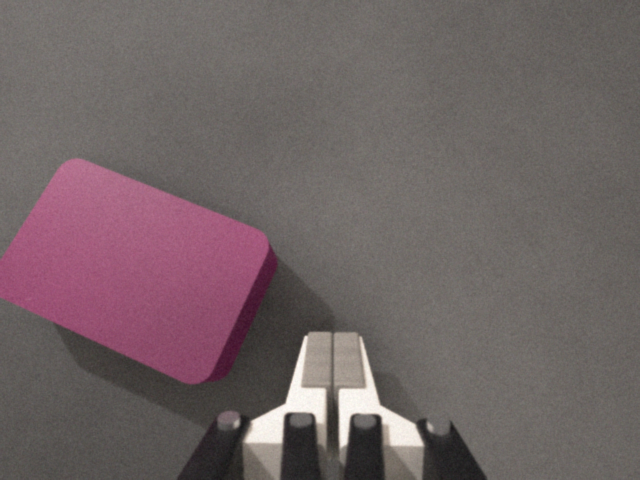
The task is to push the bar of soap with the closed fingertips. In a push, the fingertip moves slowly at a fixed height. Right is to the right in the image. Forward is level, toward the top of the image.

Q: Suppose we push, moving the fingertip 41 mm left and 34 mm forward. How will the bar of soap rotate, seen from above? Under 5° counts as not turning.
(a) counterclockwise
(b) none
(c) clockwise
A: a
